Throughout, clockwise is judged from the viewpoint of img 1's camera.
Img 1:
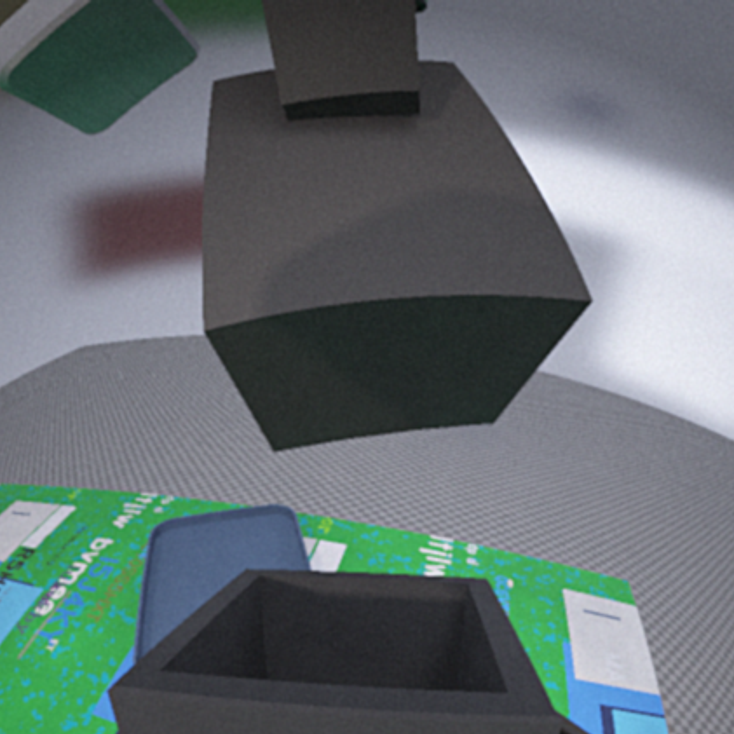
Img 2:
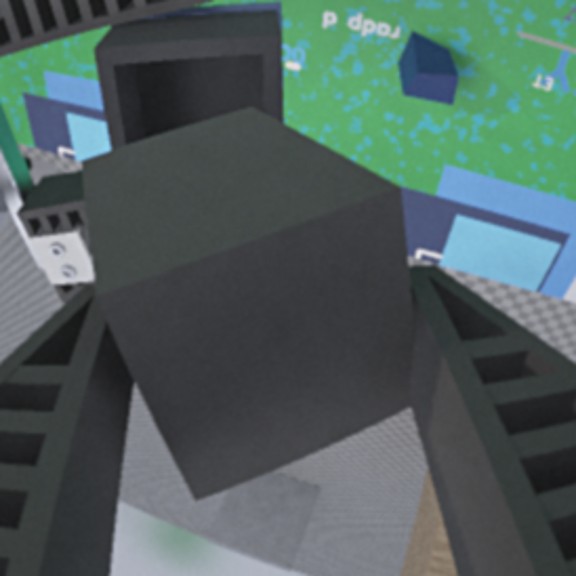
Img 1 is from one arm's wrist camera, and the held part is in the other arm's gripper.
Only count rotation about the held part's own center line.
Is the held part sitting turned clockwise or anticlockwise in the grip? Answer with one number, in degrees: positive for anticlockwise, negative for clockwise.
-10
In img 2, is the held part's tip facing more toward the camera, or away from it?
away
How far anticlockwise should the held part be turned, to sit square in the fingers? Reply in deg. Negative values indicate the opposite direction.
10
